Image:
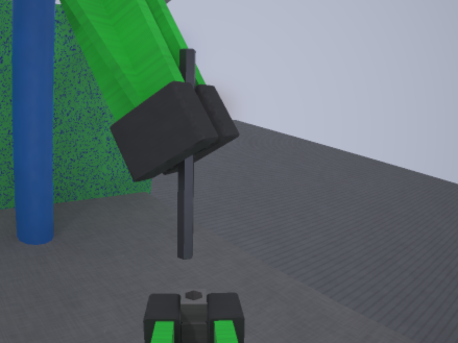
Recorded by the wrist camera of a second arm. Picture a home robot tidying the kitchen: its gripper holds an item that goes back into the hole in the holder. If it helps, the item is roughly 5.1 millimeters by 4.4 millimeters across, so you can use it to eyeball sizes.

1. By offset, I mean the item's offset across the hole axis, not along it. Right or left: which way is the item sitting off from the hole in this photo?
left
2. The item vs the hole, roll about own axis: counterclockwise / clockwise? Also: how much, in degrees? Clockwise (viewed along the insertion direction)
Hard to tell from this view: probably between 29.0° clockwise and 1.0° clockwise. I'd look again from closer, or from another side.
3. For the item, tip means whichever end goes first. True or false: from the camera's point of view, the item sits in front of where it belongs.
False
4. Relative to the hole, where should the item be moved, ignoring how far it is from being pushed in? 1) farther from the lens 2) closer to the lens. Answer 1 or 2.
2
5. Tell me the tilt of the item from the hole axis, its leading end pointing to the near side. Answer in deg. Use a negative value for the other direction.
6.3
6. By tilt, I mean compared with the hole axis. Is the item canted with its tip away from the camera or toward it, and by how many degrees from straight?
Tip toward the camera, 6.3°
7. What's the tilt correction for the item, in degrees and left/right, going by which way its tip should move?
1.6° right
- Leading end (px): (185, 257)
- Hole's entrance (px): (193, 295)
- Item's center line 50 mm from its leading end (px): (187, 90)
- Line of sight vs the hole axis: 57.6°
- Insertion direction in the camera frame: [0.01, 0.99, 0.16]
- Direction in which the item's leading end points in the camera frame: [-0.01, 1.00, 0.05]
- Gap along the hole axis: 11 mm
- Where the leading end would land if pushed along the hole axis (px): (185, 288)
